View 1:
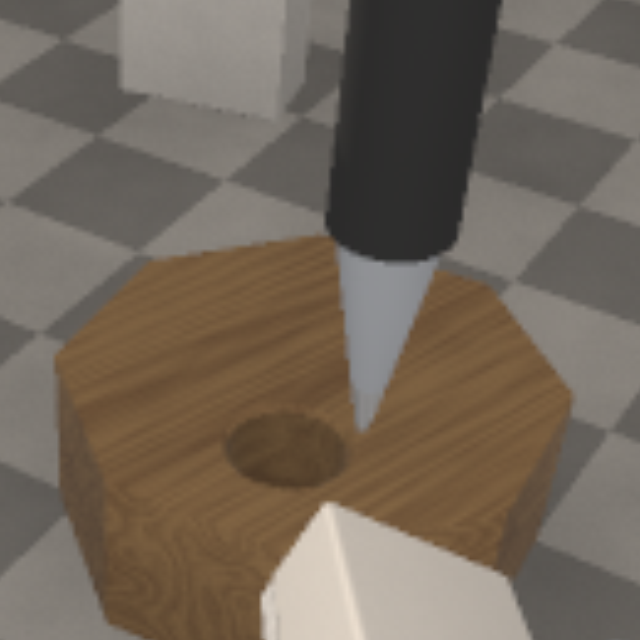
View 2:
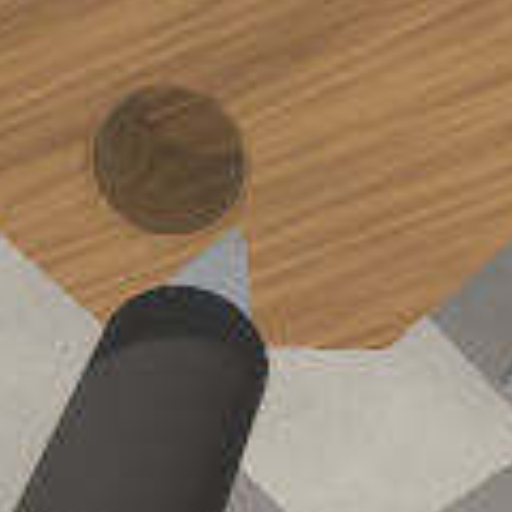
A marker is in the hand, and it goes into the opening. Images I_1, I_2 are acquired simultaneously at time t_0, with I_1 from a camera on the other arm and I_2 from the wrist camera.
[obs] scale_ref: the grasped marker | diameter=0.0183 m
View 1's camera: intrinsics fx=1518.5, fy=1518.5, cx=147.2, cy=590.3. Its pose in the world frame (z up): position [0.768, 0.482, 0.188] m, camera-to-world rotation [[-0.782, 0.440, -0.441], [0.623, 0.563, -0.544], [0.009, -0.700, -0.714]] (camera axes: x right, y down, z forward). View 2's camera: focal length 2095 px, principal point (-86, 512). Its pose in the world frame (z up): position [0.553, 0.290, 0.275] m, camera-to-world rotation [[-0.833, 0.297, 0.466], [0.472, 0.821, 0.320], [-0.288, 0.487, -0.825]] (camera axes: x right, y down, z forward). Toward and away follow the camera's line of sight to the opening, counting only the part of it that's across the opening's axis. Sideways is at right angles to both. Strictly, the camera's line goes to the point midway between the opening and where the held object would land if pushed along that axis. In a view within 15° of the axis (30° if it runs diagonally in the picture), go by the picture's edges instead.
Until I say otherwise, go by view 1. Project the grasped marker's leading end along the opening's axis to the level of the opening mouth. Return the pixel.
(357, 459)
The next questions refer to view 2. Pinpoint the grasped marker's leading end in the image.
(236, 235)
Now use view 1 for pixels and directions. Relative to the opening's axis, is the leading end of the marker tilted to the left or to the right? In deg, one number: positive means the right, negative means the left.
-0.2
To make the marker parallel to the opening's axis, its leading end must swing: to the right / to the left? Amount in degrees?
Right, 0.2°
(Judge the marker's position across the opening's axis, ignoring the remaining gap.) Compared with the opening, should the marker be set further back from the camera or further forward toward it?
Further back
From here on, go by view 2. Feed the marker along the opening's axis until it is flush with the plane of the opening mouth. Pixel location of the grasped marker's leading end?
(244, 215)
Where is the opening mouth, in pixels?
(166, 166)
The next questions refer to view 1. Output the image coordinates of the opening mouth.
(287, 444)
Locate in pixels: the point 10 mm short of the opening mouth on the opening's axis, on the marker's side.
(292, 394)
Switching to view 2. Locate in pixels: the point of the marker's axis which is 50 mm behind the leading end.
(157, 424)
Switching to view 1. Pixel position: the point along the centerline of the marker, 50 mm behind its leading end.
(405, 131)
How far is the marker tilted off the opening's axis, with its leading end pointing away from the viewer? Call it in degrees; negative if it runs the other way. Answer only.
0.2
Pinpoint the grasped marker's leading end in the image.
(362, 428)
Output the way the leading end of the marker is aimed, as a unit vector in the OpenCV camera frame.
[-0.01, 0.70, 0.72]
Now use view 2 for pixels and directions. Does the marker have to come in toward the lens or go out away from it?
in
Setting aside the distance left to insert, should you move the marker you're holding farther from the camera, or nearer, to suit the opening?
Nearer
